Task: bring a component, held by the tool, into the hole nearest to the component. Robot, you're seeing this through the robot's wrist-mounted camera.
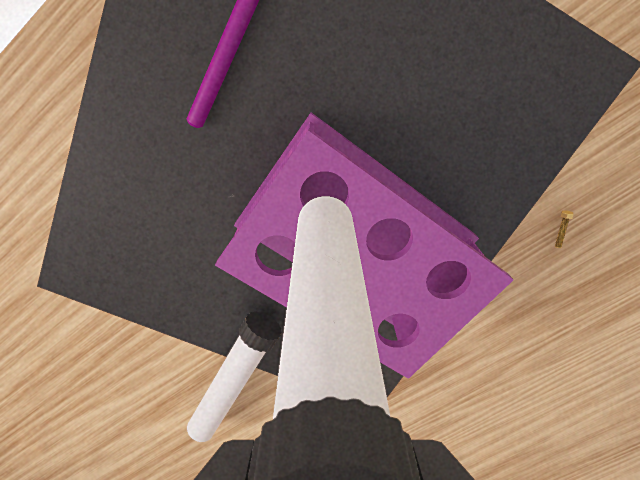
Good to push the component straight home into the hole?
Yes. It's lined up and straight, so guide it straight in.
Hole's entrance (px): x=324, y=195
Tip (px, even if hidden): x=325, y=221
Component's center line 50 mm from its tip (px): x=327, y=289
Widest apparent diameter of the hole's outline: 49 px
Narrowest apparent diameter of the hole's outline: 46 px
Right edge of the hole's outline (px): x=349, y=194
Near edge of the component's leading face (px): x=324, y=198
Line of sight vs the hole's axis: 19°
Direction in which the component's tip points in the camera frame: [0.00, -0.42, 0.91]
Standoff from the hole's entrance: 33 mm
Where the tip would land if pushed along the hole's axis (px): x=324, y=194
